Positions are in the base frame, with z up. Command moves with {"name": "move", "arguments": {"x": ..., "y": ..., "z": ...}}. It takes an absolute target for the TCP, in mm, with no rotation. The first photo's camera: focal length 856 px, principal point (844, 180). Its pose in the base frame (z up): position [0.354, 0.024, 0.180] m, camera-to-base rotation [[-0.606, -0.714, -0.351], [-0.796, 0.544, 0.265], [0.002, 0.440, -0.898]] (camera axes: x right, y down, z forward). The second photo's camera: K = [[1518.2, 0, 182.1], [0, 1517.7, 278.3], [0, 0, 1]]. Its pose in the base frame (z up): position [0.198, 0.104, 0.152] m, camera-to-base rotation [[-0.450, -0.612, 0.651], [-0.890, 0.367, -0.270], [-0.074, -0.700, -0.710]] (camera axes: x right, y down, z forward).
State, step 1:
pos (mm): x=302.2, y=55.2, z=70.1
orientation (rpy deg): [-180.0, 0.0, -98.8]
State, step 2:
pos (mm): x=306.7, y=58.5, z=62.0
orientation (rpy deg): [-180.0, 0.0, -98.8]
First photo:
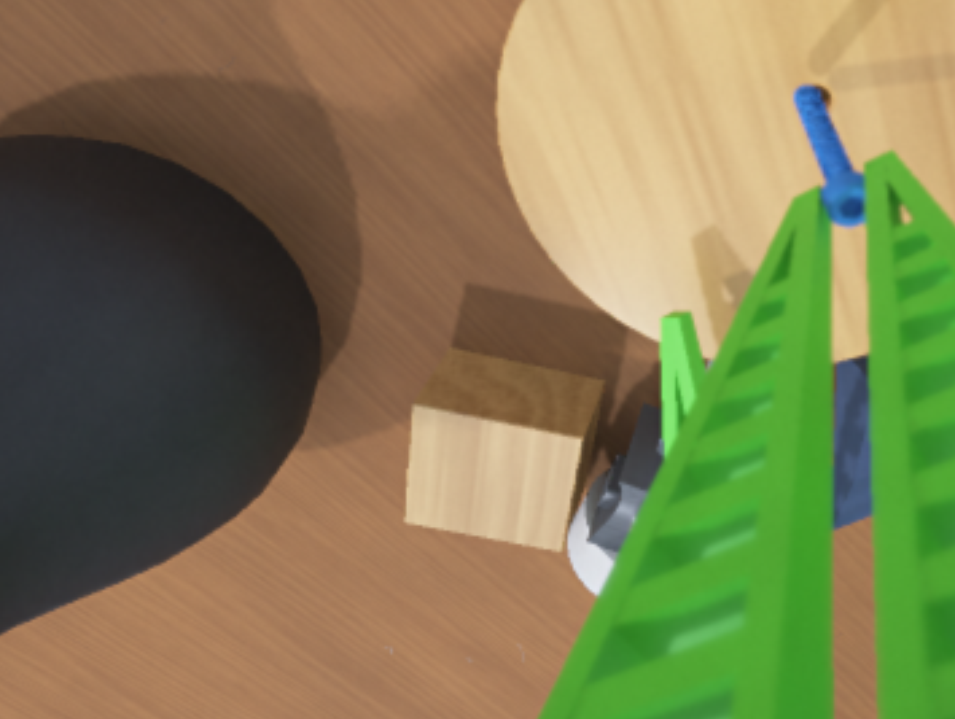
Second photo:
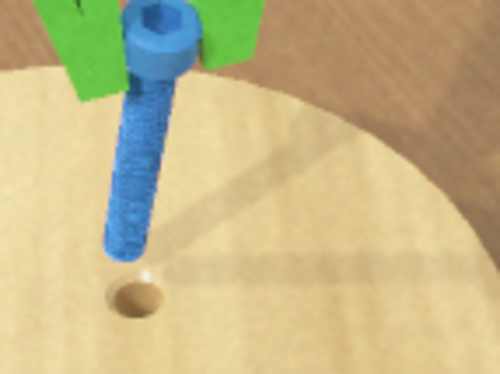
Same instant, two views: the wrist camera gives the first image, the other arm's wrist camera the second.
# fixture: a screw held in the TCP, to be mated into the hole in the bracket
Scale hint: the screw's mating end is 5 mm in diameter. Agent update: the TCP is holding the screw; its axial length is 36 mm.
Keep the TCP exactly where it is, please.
{"name": "move", "arguments": {"x": 306.7, "y": 58.5, "z": 62.0}}
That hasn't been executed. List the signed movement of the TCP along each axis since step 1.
x=4.5, y=3.3, z=-8.1
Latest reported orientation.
[-180.0, 0.0, -98.8]
